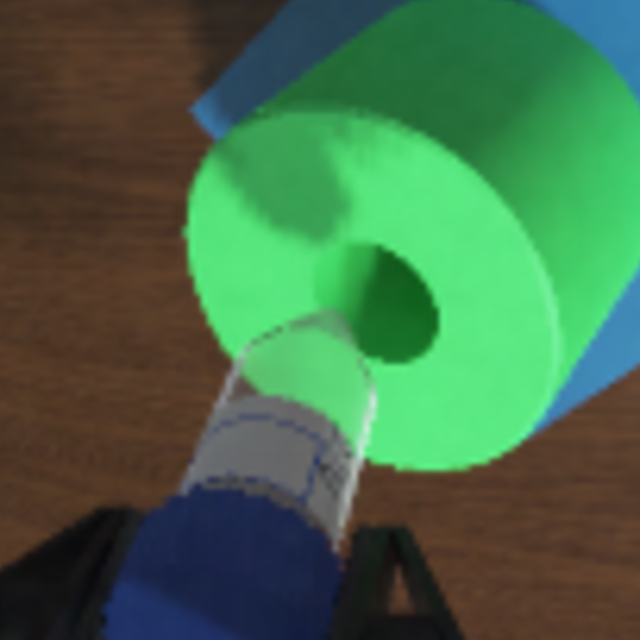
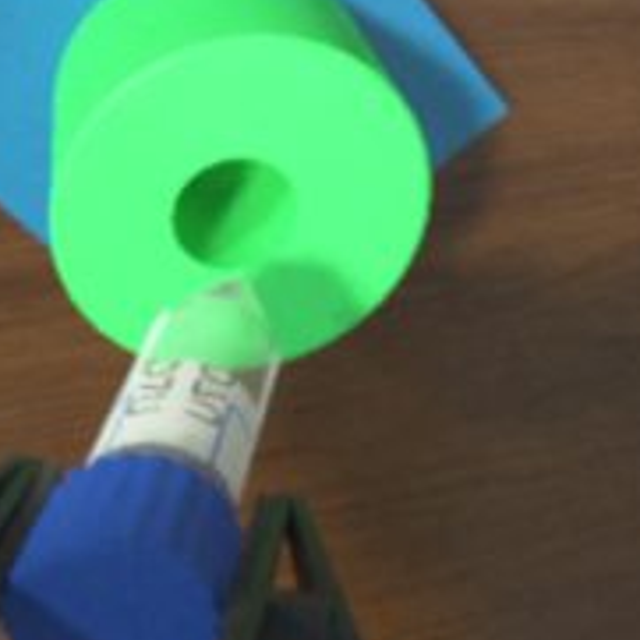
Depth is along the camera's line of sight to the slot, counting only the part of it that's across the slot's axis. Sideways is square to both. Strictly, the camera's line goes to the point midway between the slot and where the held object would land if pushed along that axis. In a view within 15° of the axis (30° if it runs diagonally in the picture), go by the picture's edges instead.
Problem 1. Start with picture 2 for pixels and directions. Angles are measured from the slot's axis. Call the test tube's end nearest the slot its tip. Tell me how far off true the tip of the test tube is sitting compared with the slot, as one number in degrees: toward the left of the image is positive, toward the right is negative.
-18°

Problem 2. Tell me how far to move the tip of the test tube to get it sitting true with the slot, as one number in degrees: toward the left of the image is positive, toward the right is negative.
18°

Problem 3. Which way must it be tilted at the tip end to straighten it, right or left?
left

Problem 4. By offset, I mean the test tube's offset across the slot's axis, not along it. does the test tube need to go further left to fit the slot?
no

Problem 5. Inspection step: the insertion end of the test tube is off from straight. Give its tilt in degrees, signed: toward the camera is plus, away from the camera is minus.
-4°

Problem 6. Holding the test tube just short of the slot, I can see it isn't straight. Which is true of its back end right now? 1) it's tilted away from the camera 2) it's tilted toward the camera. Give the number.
2

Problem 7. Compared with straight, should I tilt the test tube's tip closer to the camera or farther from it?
Closer to the camera.

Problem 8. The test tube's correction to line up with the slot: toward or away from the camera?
Toward

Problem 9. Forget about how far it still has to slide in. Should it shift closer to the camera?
Yes

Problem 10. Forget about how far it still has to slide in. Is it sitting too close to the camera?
No
